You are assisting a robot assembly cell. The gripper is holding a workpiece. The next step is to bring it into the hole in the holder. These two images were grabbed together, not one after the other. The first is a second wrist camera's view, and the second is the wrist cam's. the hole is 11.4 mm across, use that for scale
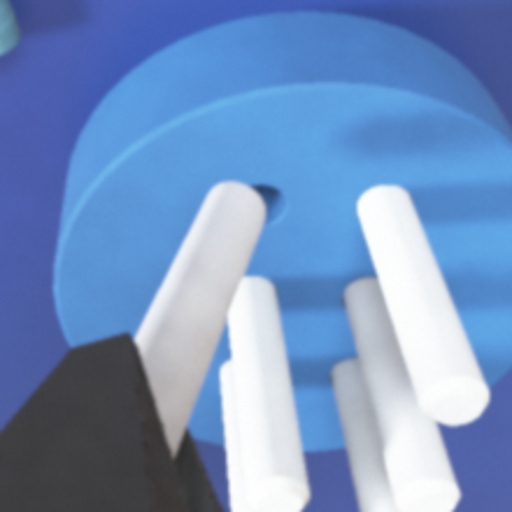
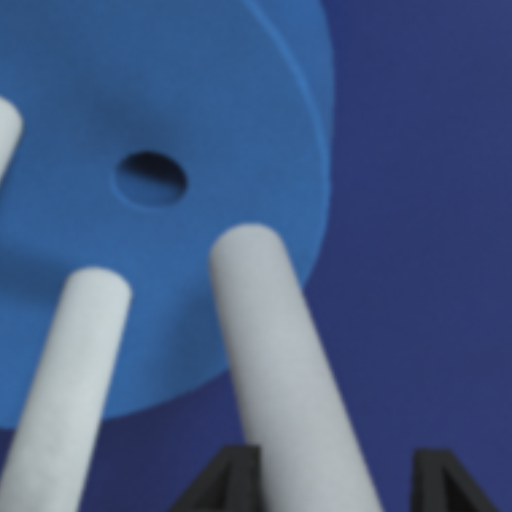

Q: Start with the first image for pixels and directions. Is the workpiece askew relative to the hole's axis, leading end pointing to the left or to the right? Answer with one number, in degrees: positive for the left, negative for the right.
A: -19
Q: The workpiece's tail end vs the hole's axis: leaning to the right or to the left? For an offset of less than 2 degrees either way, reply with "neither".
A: Left
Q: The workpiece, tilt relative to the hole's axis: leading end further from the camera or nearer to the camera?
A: Further
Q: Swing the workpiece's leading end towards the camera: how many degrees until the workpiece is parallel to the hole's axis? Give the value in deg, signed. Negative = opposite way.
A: +10
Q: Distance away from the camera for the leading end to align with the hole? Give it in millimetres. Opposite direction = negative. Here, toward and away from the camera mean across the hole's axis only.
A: +16
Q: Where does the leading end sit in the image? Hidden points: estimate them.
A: (238, 203)
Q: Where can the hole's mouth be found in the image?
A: (259, 206)
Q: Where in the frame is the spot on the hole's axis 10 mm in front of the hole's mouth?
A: (265, 241)
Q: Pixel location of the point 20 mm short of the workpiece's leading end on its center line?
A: (207, 272)
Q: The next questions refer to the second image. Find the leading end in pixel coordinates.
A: (245, 255)
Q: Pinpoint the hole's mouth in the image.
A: (149, 181)
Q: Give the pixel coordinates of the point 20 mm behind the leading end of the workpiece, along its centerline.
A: (268, 332)
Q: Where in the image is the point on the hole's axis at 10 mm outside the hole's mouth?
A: (137, 226)
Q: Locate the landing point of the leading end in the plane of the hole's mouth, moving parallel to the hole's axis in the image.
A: (255, 182)
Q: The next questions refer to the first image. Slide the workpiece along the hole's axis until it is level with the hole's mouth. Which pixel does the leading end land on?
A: (231, 149)
